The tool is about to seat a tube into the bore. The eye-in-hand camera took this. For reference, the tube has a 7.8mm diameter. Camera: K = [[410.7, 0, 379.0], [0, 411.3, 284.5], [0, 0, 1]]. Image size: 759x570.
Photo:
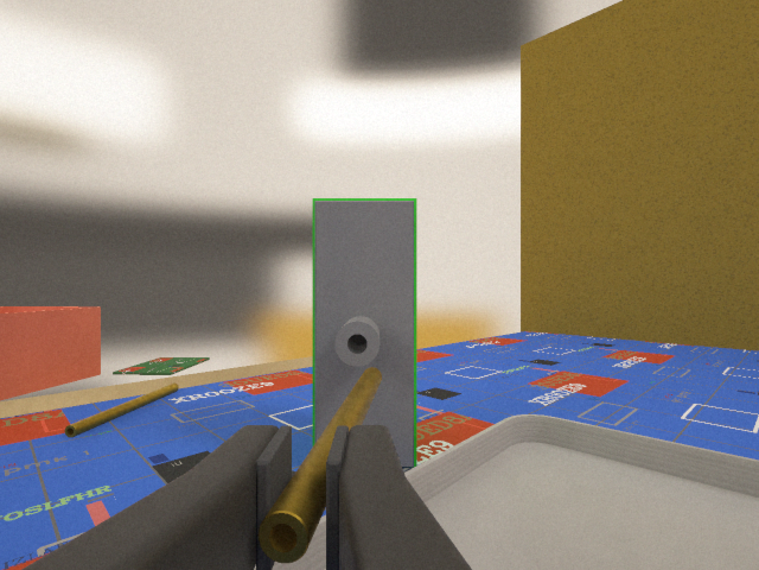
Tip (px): (372, 376)
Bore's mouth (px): (357, 343)
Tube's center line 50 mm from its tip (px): (350, 416)
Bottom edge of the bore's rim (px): (357, 353)
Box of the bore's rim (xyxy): [347, 334, 367, 353]
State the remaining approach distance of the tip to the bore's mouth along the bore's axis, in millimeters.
Can't tell exactly from nearly end-on: probably 0 to 16 mm. A look from the side would settle it.
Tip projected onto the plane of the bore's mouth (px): (372, 372)
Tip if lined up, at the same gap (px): (356, 346)
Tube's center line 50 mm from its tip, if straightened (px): (369, 417)
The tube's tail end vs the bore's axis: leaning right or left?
Left
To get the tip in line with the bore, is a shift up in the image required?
Yes
